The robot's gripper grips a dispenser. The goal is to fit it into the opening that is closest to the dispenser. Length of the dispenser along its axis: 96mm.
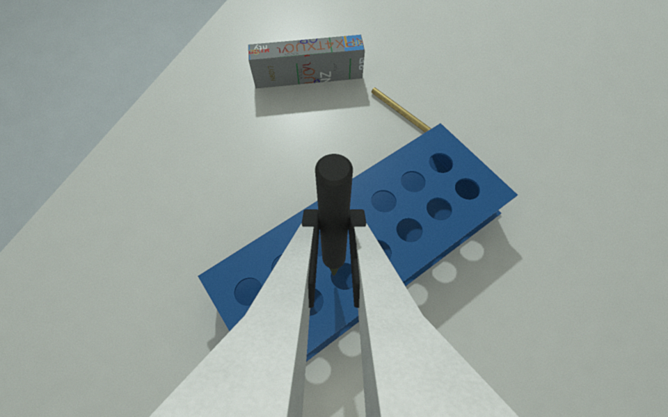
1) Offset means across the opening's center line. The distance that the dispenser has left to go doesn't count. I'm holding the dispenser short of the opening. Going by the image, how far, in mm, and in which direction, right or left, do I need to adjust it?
5.3 mm, right
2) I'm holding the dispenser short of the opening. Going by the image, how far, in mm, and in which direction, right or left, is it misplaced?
5.3 mm, left
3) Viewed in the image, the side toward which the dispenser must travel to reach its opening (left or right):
Right
